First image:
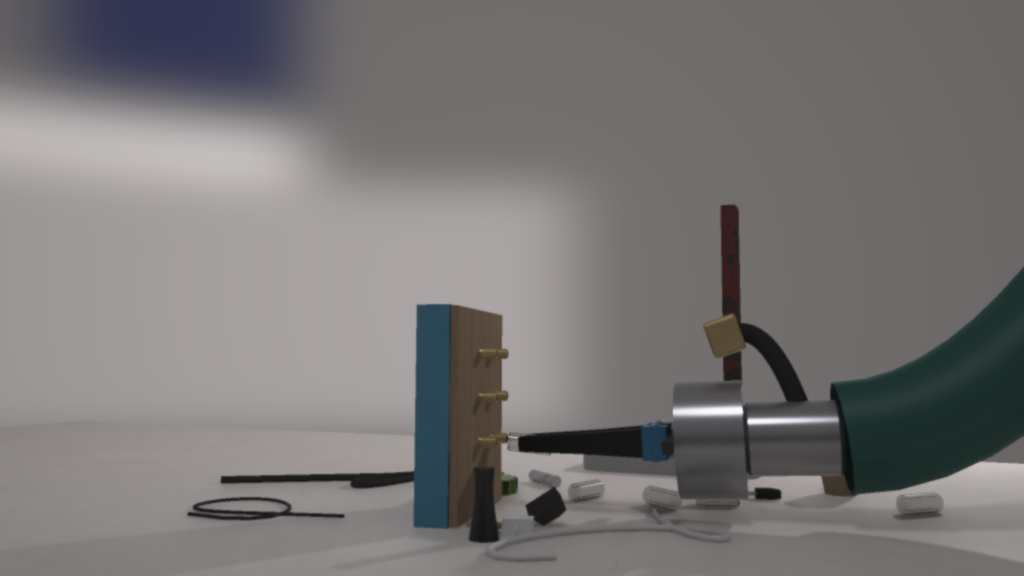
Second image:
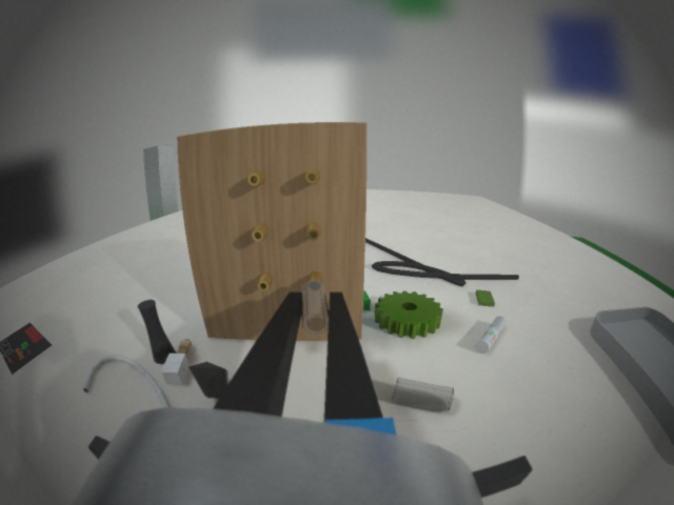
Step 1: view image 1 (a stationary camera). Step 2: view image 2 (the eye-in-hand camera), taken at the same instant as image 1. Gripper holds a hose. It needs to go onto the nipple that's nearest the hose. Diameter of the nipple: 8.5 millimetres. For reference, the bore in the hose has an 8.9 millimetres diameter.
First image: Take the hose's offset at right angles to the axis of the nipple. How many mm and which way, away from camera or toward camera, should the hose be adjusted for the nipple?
1 mm away from the camera.

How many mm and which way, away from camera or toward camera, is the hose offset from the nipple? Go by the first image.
1 mm toward the camera.

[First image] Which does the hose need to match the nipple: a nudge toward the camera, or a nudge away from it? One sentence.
It needs a nudge away from the camera.

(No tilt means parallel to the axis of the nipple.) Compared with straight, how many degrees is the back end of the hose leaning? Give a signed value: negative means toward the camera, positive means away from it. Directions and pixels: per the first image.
+5°

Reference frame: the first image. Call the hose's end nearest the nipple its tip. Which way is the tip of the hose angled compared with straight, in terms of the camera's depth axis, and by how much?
Toward the camera, 5°

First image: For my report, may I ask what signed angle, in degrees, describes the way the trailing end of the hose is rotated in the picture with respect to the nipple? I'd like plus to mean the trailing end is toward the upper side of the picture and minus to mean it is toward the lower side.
-5°

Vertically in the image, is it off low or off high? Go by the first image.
Low
